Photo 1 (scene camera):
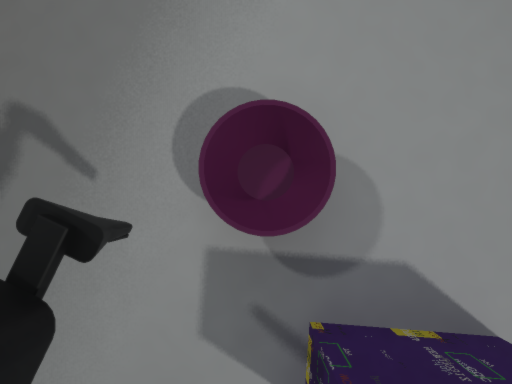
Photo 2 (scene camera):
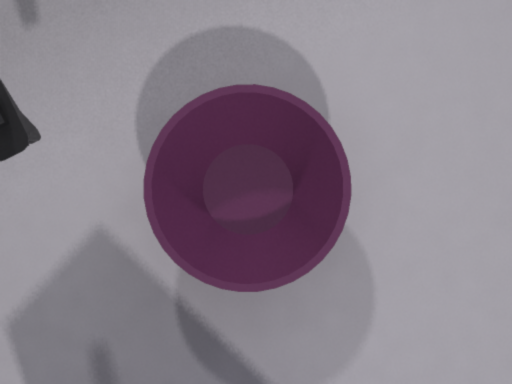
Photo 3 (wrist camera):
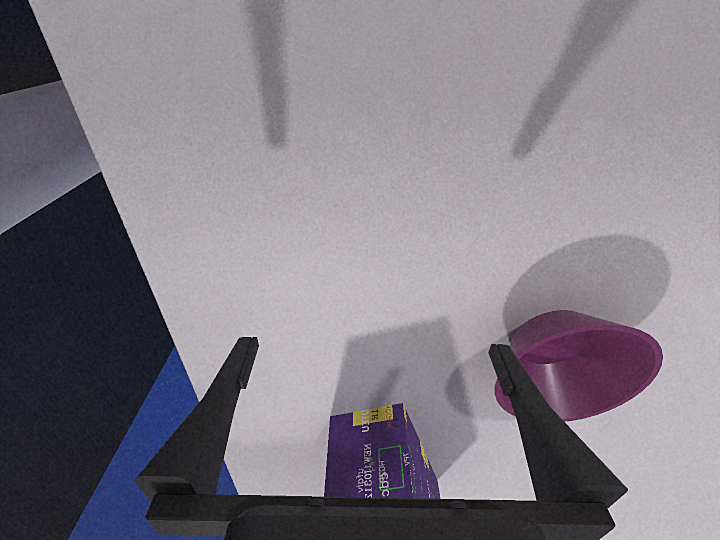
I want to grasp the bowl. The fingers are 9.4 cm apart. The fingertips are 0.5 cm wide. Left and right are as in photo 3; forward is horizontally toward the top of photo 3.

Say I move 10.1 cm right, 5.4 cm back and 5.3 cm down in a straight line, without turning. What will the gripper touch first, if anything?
The bowl
